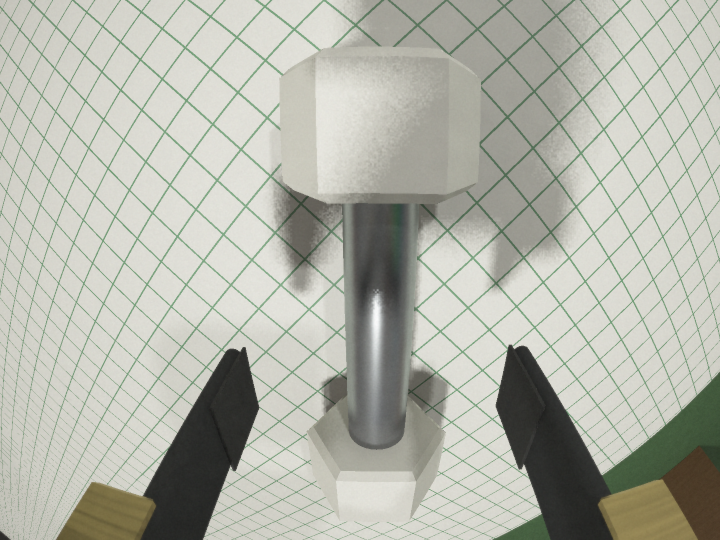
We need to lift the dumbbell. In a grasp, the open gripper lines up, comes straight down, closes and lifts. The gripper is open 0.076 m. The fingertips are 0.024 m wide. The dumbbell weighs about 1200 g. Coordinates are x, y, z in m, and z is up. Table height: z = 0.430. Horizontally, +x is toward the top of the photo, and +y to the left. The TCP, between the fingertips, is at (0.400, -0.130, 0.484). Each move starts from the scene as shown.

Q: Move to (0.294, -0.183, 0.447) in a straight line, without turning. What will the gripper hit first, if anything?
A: The dumbbell

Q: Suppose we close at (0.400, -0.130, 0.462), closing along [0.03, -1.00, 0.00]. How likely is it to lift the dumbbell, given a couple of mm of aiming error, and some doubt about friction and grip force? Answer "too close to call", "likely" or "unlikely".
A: unlikely
